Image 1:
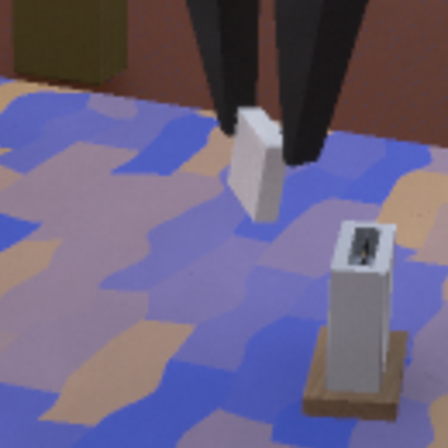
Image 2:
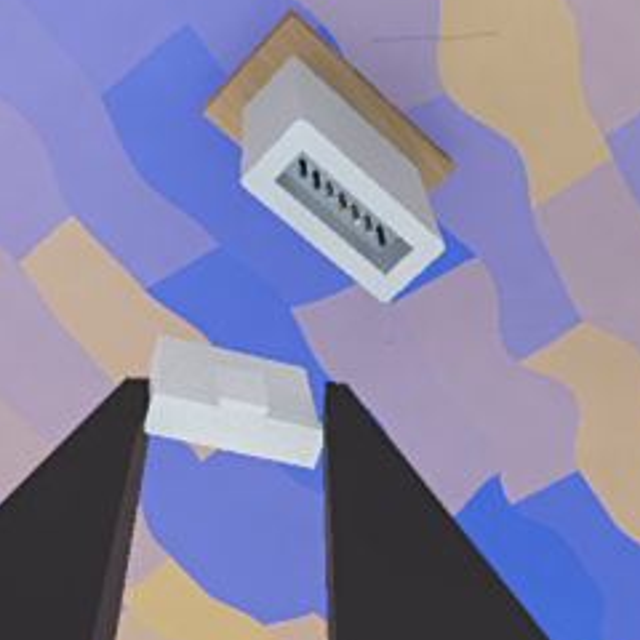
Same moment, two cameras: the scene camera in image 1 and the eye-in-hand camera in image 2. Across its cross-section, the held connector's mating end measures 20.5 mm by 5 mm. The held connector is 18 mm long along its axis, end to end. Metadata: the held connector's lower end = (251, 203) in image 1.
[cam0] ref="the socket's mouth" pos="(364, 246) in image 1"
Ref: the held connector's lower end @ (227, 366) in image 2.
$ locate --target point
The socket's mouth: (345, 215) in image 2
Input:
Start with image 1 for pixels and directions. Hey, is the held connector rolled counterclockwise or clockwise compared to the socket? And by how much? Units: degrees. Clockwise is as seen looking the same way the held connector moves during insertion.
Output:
counterclockwise, 24.7°

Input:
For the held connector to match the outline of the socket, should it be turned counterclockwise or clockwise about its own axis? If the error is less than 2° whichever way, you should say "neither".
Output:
clockwise

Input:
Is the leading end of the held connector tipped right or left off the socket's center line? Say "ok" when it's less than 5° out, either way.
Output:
left

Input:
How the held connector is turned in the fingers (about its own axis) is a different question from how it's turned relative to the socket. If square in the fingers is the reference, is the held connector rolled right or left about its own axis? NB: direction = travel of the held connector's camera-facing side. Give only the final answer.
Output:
left
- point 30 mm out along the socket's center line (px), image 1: (372, 115)
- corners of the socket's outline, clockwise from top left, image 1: (355, 226), (381, 228), (373, 266), (346, 264)
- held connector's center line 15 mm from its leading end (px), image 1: (262, 138)
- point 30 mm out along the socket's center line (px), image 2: (365, 326)
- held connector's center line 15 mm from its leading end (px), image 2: (234, 420)
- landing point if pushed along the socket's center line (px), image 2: (228, 335)
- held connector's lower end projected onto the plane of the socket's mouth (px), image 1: (250, 239)
